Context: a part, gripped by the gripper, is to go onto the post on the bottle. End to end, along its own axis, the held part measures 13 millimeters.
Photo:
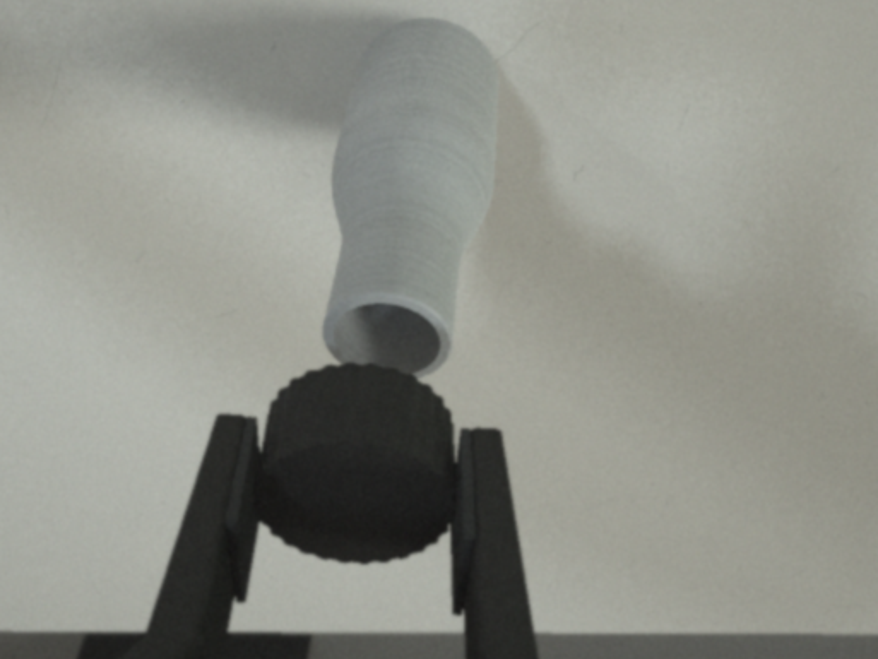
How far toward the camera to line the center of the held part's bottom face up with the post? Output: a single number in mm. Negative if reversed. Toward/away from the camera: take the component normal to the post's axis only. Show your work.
Leading end at x=360, y=427, post at x=386, y=341
Gap along the axis ≈ 16.1 mm
Pushed straight on, it lands at x=375, y=341
Its miss has a component of 2.0 px away from the camera
Scale that way ≈ 4.38 px/mm
Offset = 2.0 / 4.38 = 0.5 mm
=> 0.5

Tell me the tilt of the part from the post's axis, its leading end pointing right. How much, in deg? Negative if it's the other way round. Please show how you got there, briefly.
Leading end at x=360, y=427
10 mm back along its center line: x=355, y=487
If it were straight, that would be at x=349, y=490
The difference has a component of 5.5 px right
At about 7.68 px/mm, that's 5.5 / 7.68 = 0.7 mm
Its back end leans asin(0.7 / 10) = 4° that way, so its leading end points left
=> -4

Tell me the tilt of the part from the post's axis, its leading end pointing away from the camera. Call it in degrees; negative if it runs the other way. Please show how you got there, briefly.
Leading end at x=360, y=427
10 mm back along its center line: x=355, y=487
If it were straight, that would be at x=349, y=490
The difference has a component of 2.9 px toward the camera
At about 4.24 px/mm, that's 2.9 / 4.24 = 0.7 mm
Its back end leans asin(0.7 / 10) = 4° that way, so its leading end points away from the camera
=> 4
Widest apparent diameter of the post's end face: 131 px
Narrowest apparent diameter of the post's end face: 88 px
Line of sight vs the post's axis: 49°
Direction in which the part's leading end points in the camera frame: [0.05, -0.62, 0.78]
